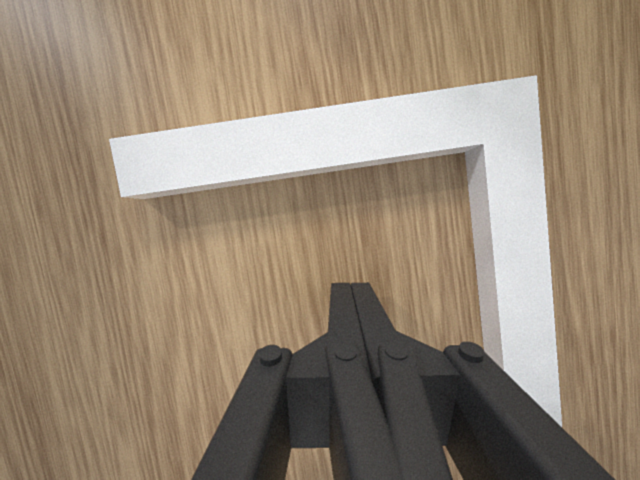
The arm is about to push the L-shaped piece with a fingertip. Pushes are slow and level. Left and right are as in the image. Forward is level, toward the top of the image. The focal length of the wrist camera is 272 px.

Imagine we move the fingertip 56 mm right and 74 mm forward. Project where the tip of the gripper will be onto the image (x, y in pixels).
[528, 81]

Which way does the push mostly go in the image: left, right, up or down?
up

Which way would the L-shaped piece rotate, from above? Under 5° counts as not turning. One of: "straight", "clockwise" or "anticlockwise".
straight

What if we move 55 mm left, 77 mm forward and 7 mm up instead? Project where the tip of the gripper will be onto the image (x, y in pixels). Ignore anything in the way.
[162, 54]
